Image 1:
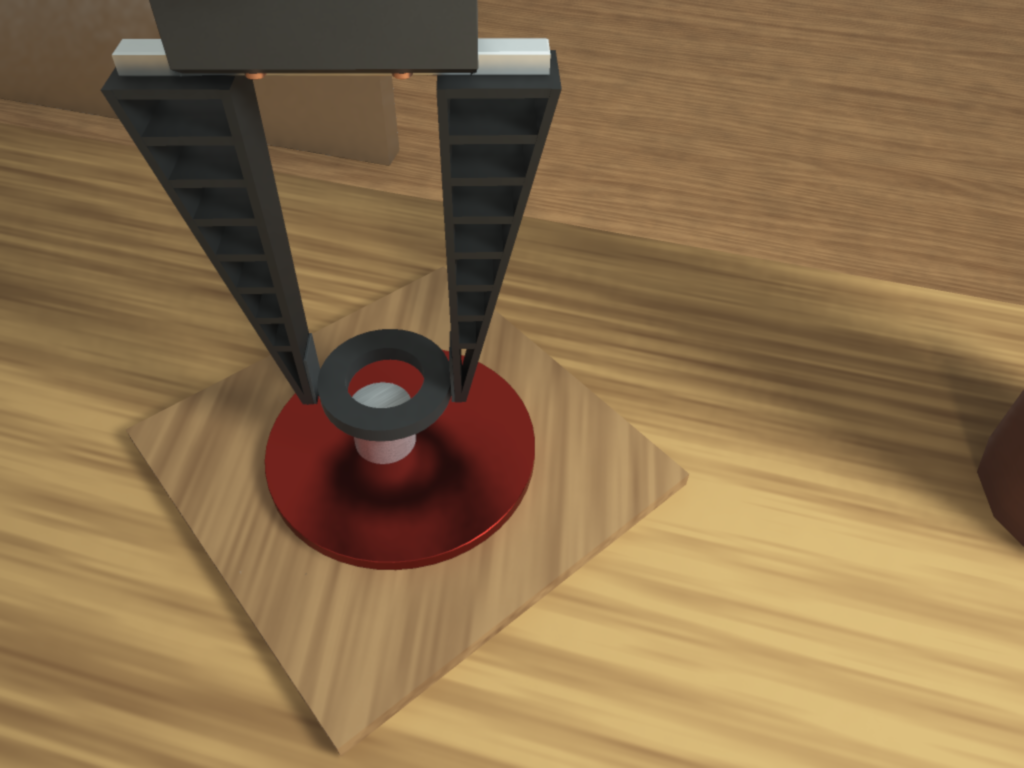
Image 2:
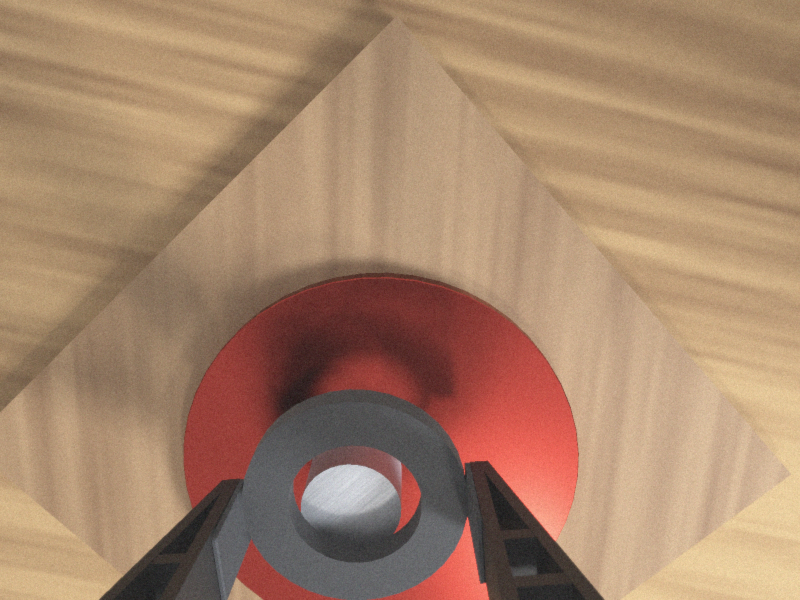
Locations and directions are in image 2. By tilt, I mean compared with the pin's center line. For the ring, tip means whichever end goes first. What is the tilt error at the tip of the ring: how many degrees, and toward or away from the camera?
2° toward the camera
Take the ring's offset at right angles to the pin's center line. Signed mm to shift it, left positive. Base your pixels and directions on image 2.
1 mm
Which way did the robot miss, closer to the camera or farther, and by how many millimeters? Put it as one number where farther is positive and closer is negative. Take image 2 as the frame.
-7 mm
